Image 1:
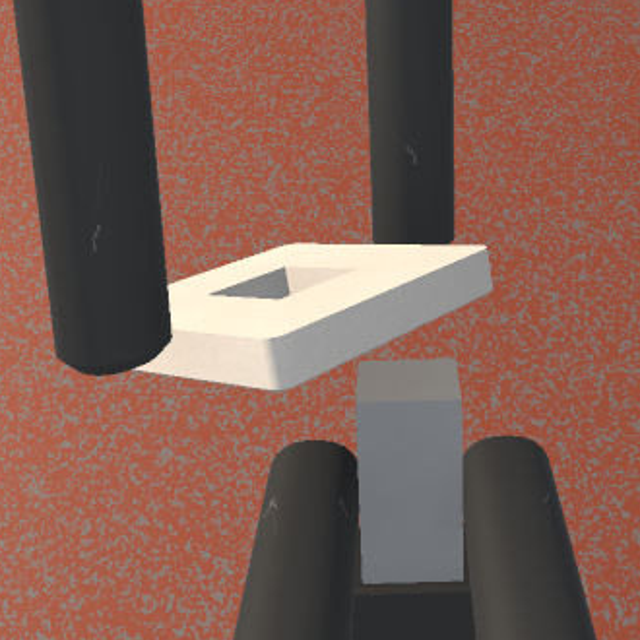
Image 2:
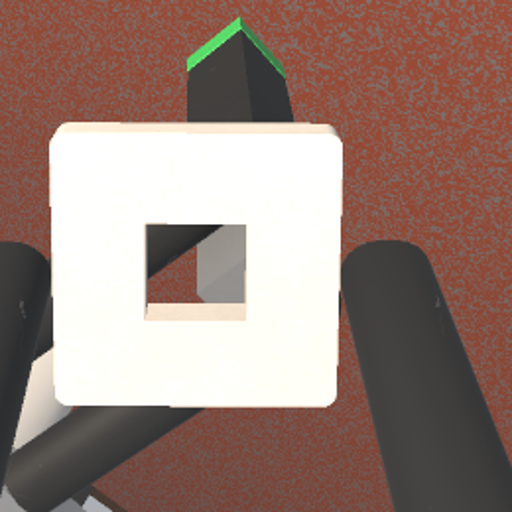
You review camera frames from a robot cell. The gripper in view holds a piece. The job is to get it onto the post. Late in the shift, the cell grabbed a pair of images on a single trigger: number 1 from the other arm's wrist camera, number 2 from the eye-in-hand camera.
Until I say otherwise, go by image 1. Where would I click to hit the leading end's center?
(290, 326)

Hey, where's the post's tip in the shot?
(407, 379)

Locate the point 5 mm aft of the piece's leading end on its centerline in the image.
(283, 289)

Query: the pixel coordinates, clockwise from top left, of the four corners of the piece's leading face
(77, 363), (295, 280), (499, 289), (282, 394)

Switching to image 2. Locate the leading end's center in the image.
(196, 256)

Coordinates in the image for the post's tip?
(258, 297)

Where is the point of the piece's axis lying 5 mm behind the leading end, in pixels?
(196, 270)

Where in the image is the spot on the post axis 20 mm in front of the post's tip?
(267, 379)

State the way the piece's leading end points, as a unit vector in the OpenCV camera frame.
[0.00, -0.17, 0.99]

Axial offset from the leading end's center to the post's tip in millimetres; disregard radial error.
8 mm

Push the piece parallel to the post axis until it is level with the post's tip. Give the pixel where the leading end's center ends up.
(196, 229)

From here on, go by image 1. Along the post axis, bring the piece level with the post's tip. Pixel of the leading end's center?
(293, 381)

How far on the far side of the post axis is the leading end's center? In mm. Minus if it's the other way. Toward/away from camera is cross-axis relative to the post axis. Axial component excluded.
+1

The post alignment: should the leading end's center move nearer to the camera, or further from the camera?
nearer

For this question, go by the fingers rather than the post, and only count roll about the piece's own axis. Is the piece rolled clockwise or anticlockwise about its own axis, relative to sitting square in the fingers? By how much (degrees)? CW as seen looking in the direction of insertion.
0.1 deg clockwise

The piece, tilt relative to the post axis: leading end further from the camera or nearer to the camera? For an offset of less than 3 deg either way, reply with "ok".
nearer

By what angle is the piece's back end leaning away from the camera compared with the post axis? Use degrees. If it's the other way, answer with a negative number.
+5.6

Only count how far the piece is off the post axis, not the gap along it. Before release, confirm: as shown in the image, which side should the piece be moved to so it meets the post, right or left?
Right

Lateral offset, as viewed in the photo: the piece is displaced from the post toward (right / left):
Left

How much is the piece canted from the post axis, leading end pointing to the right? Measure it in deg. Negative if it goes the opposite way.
+7.4
